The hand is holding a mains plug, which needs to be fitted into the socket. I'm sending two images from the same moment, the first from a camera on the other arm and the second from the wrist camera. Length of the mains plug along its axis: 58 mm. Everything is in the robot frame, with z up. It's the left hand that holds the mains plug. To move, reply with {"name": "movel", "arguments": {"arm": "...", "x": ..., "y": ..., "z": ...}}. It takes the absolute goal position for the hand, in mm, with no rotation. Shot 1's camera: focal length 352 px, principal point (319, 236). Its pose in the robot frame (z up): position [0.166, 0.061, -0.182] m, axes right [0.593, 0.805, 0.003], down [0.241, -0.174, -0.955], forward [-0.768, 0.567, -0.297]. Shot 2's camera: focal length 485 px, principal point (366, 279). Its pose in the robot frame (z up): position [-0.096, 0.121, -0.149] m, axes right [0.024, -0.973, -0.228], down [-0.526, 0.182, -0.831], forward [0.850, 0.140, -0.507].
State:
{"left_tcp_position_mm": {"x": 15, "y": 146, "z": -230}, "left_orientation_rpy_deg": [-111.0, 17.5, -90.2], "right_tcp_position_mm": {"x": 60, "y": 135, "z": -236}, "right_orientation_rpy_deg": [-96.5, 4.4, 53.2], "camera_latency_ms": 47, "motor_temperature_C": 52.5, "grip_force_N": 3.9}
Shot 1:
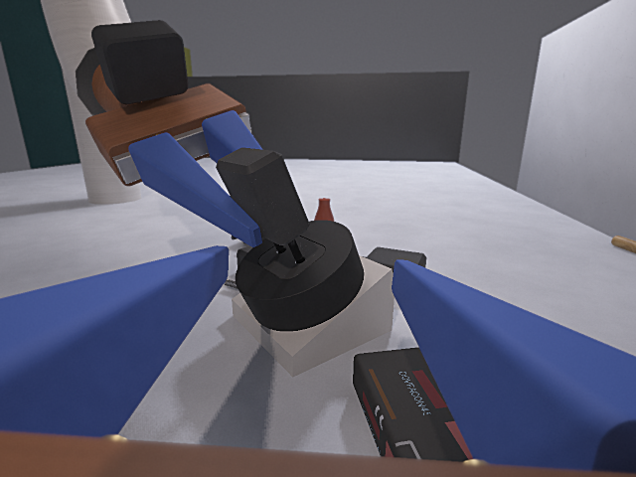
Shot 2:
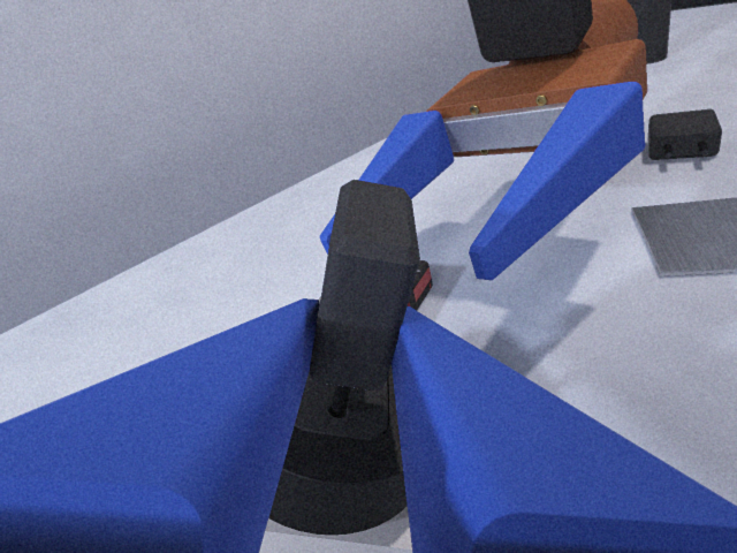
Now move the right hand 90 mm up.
{"name": "movel", "arguments": {"arm": "right", "x": 60, "y": 135, "z": -146}}

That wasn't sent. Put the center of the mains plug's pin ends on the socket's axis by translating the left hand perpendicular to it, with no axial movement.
{"name": "movel", "arguments": {"arm": "left", "x": 15, "y": 146, "z": -230}}
